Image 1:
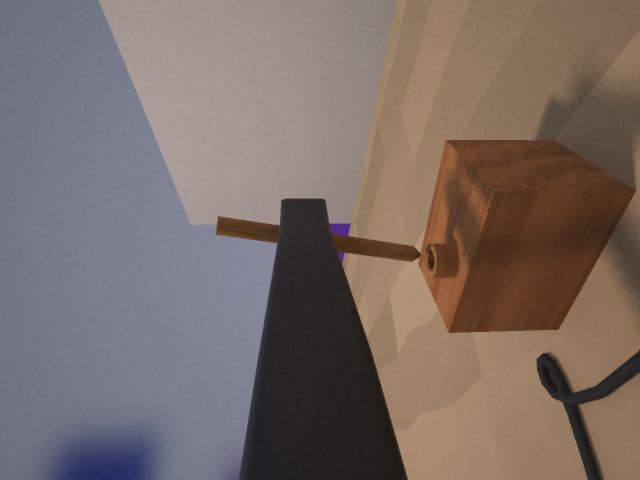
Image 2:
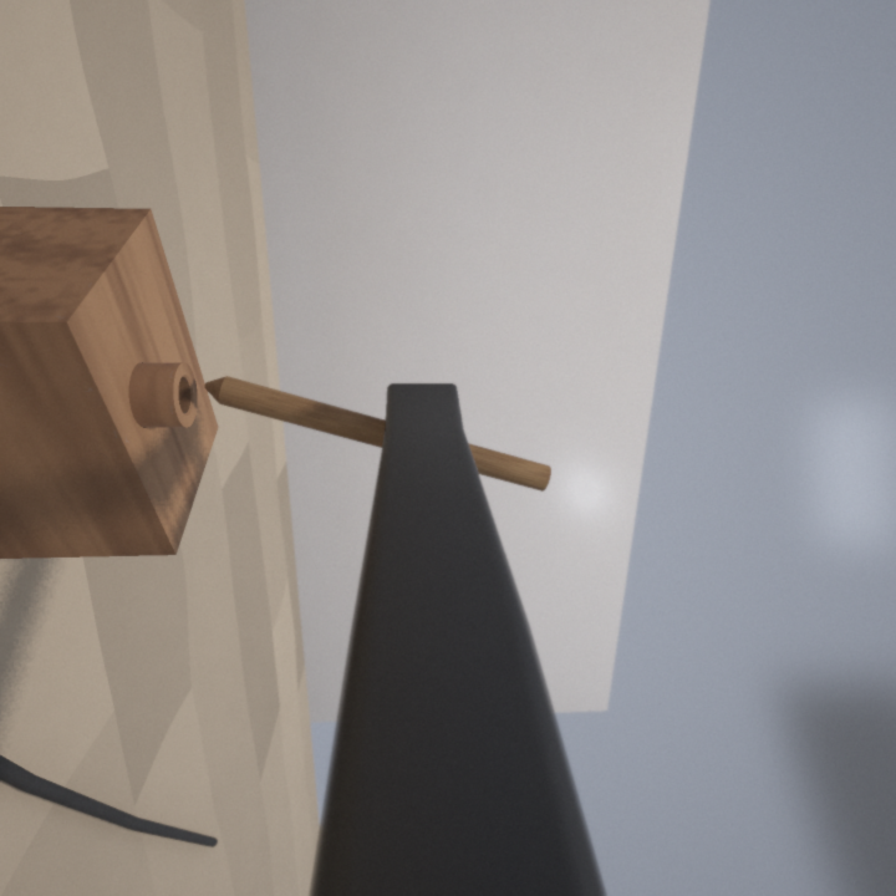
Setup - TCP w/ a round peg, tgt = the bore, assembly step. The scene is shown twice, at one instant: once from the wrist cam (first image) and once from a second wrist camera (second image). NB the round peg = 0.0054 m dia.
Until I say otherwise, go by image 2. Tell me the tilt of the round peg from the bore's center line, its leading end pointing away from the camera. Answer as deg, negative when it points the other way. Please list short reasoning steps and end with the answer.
If it were straight, the round peg would be seen about 72° from end-on
It's seen about 76° from end-on
Its back end leans 76 - 72 = 4° further from the camera, so its leading end points nearer to the camera
=> -4
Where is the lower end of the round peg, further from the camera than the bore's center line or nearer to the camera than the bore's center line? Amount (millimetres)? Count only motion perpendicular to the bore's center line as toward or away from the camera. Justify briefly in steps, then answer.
Image 2: leading end at [205, 385], bore at [186, 395]
Image 1: leading end at [420, 255], bore at [430, 260]
Let g be the gap along the axis, d the offset away from image 2's camera, and s the offset downward in image 2
s ≈ -1.8 mm
In image 2 it looks 3.3 mm out along the axis: 0.94 g + 0.34 d = 3.3
In image 1 it looks -2.0 mm across the axis (down is positive): -0.97 d - 0.23 s = -2.0
Solving: g = 2.6 mm, d = 2.5 mm
=> further, 2.5 mm
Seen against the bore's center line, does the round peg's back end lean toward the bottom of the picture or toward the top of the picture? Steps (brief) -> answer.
Leading end at [205, 385]
50 mm back along its center line: [465, 456]
If it were straight, that would be at [478, 384]
The difference has a component of 73.0 px toward the bottom of the picture
At about 5.21 px/mm, that's 73.0 / 5.21 = 14.0 mm
Its back end leans asin(14.0 / 50) = 16° that way, so its leading end points toward the top of the picture
=> down
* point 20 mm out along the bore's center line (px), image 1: [370, 261]
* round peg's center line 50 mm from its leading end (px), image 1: [275, 233]
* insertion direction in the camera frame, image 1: [1.00, -0.01, 0.07]
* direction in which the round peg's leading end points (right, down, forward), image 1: [0.94, 0.14, 0.31]
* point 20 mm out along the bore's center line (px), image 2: [300, 394]
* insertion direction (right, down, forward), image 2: [-1.00, 0.01, -0.07]
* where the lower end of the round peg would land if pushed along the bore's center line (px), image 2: [190, 385]
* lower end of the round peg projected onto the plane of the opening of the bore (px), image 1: [427, 254]
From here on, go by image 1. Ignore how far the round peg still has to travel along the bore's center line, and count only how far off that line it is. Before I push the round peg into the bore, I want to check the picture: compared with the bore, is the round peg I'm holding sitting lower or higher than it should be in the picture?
higher
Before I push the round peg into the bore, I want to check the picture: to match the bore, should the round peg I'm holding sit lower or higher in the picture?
lower
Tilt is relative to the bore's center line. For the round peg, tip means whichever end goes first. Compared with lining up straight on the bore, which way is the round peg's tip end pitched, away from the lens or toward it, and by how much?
Away from the lens, 15°
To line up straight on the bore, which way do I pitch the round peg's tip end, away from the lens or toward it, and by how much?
Toward the lens, 15°
